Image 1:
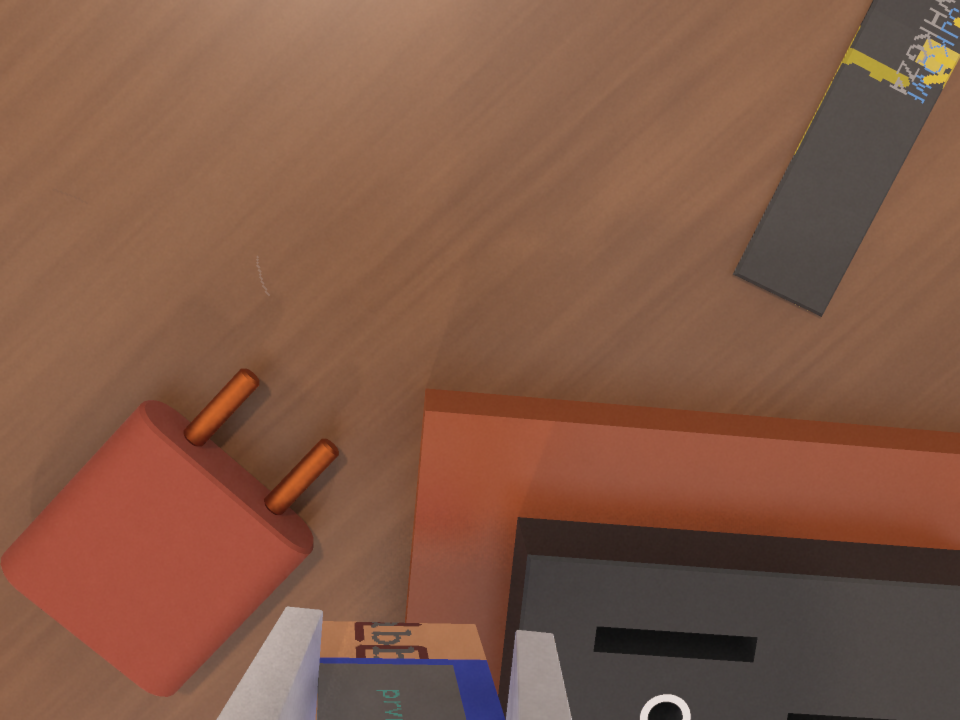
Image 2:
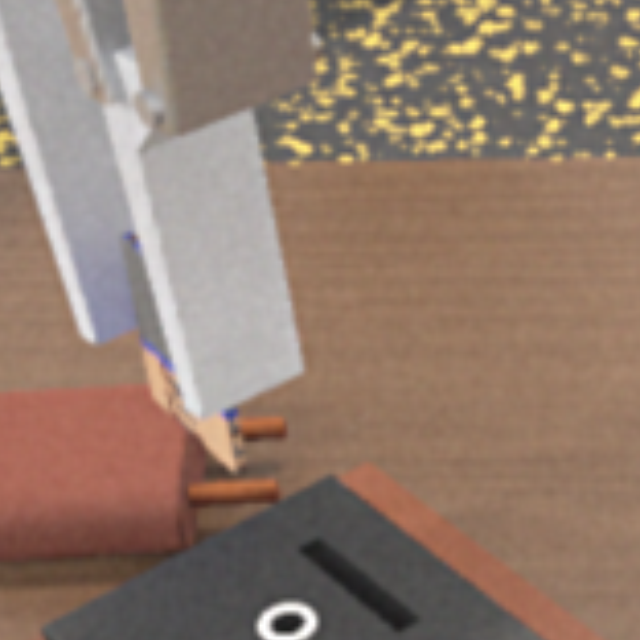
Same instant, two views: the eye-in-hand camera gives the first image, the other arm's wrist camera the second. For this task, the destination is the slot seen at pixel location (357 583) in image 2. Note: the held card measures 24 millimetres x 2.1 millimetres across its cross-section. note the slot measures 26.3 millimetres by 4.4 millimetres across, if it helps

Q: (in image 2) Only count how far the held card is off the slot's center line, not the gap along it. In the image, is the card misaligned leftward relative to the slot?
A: Yes
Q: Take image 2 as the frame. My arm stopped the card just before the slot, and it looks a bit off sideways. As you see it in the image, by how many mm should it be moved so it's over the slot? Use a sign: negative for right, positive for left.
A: -19.2 mm
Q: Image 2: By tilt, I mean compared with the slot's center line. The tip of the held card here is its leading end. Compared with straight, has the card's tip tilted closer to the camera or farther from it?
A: Farther from the camera.
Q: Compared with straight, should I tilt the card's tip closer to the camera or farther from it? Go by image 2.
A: Closer to the camera.
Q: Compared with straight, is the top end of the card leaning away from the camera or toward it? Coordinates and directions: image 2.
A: Toward
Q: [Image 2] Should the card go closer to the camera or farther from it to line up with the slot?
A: Closer
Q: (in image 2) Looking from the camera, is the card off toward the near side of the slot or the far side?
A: Far side
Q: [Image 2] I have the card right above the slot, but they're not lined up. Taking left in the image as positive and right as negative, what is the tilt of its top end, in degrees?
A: -2°
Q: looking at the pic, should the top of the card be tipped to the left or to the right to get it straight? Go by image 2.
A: left
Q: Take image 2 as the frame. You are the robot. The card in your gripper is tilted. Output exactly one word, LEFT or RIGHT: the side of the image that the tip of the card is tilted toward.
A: LEFT
